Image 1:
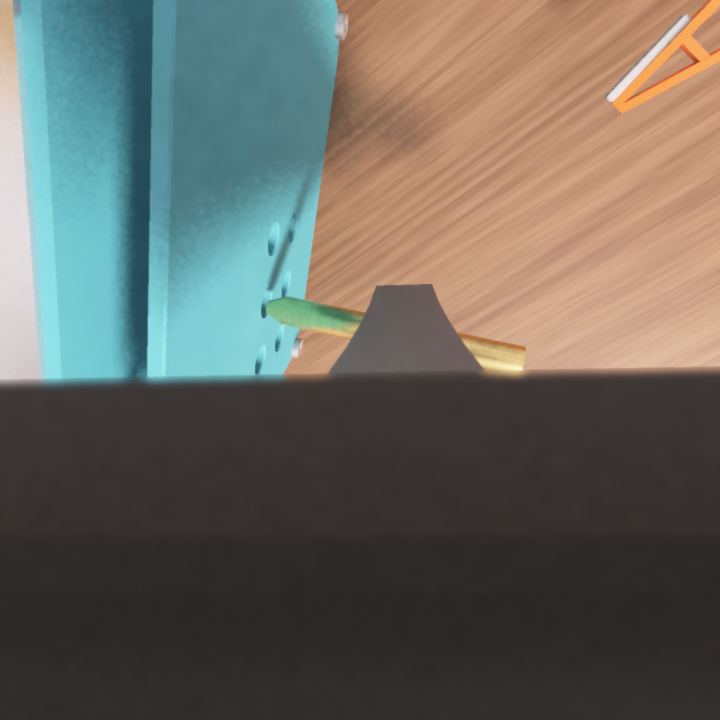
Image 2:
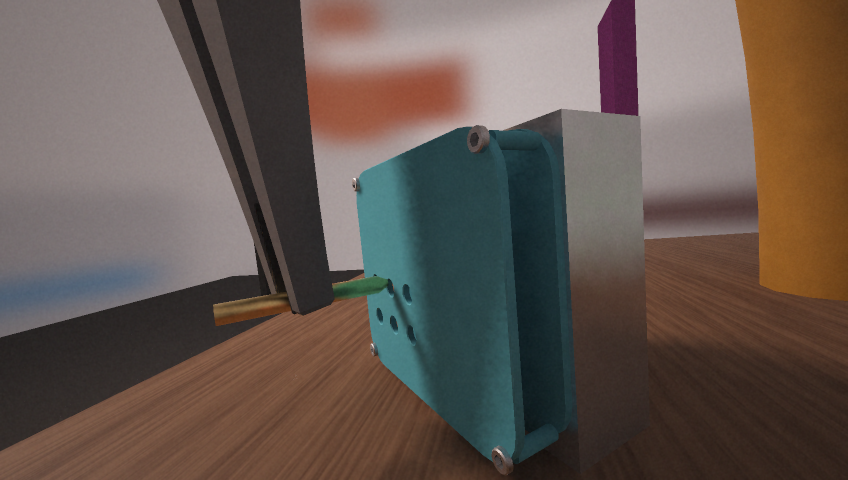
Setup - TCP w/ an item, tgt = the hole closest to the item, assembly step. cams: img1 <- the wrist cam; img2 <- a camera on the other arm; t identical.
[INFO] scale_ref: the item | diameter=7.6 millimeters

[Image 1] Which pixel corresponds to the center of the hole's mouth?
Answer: (266, 302)

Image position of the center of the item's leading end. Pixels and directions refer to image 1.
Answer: (268, 306)

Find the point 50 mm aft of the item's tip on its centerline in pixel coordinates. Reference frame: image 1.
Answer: (457, 347)

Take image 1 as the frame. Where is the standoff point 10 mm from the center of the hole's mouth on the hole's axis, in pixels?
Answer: (303, 311)

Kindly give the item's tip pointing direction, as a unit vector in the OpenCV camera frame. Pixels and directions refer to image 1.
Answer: [-0.97, -0.21, 0.09]

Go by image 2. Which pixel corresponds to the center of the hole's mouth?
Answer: (390, 288)

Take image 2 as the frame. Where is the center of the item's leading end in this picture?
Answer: (386, 282)

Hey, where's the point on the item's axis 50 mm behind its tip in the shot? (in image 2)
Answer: (265, 305)

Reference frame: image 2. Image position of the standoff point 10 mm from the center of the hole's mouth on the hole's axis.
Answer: (369, 292)

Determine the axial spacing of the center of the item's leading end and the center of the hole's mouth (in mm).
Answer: 1.3 mm

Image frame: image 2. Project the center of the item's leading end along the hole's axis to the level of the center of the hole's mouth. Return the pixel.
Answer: (389, 282)

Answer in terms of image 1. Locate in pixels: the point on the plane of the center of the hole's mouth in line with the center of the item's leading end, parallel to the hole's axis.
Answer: (263, 305)

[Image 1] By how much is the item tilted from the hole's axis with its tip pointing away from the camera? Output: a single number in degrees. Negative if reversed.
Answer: 1

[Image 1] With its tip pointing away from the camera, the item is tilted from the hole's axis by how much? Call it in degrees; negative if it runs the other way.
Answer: 1

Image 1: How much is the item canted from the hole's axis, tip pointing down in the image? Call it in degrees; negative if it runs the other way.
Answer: 1

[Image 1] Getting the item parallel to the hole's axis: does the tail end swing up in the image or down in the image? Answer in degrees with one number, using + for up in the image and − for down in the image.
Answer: -1

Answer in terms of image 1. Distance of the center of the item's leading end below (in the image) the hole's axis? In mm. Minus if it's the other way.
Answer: 1.0

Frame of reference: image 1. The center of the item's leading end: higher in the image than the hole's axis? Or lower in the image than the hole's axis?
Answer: lower

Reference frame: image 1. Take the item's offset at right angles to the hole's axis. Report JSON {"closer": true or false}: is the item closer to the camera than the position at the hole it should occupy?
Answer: {"closer": true}

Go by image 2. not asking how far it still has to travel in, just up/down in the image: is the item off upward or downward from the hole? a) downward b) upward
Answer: b

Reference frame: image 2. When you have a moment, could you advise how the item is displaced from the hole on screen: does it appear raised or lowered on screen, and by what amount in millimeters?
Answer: Raised, 2.6 mm

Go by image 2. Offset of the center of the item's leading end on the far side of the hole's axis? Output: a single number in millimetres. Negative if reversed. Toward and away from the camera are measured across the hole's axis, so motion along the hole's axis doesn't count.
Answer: -0.6
